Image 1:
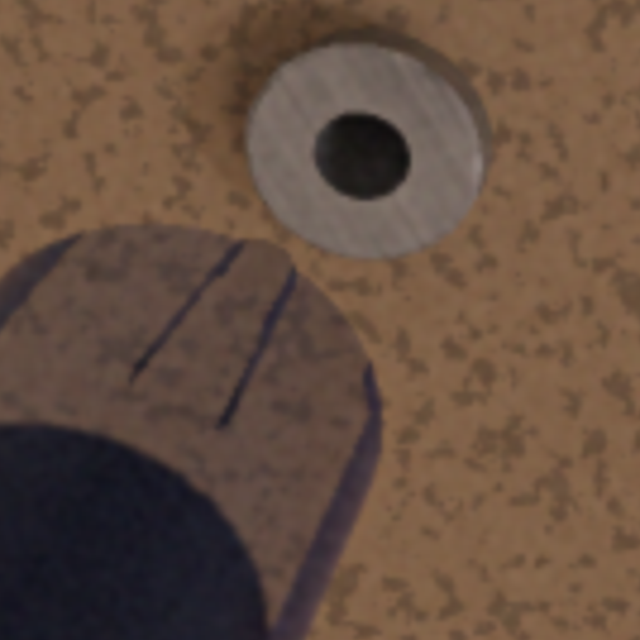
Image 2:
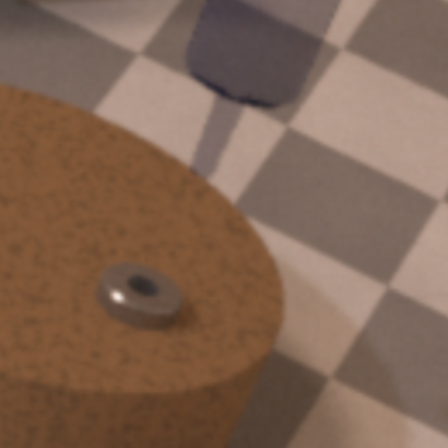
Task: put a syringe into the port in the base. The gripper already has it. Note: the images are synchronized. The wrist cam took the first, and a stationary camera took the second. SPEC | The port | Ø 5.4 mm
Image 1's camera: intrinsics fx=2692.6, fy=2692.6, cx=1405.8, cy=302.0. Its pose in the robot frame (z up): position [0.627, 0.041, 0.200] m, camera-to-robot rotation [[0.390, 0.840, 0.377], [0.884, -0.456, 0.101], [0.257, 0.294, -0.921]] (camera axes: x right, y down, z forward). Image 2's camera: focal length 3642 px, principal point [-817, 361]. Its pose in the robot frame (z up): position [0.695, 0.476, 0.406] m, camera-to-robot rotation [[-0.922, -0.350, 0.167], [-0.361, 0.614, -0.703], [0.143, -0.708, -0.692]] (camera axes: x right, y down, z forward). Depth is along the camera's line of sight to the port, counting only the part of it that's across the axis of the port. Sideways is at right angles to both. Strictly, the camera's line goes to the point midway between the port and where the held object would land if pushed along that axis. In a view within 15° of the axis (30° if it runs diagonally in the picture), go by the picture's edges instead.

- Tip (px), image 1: [258, 273]
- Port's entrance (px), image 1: [362, 156]
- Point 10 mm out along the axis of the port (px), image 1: [321, 211]
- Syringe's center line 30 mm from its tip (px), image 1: [99, 525]
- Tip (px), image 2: [201, 171]
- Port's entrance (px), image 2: [143, 286]
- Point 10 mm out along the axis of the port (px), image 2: [165, 235]
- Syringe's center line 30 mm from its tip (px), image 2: [268, 10]
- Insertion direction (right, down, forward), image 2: [-0.19, 0.78, 0.59]
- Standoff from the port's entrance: 23 mm
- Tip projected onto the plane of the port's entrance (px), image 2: [149, 289]
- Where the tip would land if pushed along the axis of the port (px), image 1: [360, 138]
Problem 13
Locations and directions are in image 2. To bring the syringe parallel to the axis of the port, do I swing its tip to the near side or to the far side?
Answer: Near side
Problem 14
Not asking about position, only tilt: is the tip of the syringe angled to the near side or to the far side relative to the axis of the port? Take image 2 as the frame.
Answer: Far side
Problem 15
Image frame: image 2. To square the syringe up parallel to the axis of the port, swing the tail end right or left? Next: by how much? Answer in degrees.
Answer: Right, 1 degree
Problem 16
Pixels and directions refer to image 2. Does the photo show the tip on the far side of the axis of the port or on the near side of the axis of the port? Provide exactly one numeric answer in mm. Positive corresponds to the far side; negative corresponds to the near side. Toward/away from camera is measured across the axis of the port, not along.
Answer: 0
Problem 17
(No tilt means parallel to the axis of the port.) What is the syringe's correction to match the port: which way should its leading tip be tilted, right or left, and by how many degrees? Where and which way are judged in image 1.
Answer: Right, 2 degrees
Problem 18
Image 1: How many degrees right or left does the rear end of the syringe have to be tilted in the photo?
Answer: 2° left.
